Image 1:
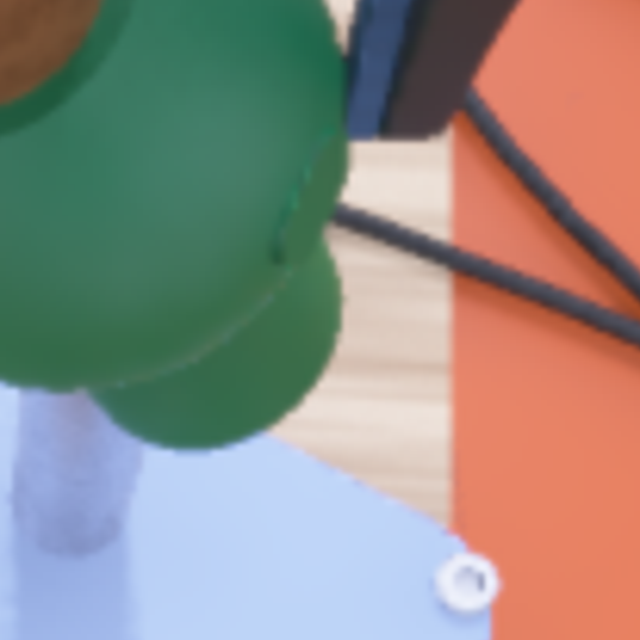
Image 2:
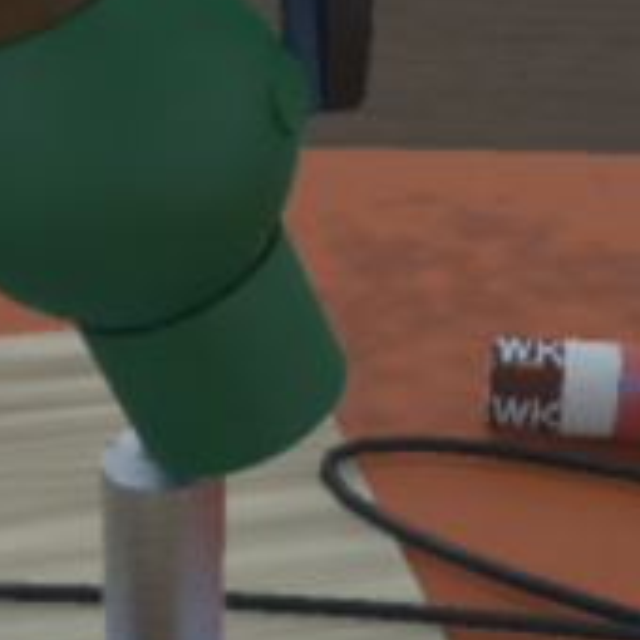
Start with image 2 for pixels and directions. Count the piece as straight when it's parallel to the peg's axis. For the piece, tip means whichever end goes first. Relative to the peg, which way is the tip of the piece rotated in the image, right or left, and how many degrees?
Right, 23 degrees
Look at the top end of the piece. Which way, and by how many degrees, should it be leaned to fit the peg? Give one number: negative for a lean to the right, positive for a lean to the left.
-23°
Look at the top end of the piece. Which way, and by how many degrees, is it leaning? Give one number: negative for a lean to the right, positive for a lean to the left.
+23°
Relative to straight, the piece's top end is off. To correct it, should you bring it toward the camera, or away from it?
away
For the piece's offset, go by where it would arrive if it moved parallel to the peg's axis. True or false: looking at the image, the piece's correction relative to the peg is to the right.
False
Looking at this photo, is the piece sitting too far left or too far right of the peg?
It's sitting too far right.
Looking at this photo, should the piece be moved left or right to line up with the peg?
It should be moved left.
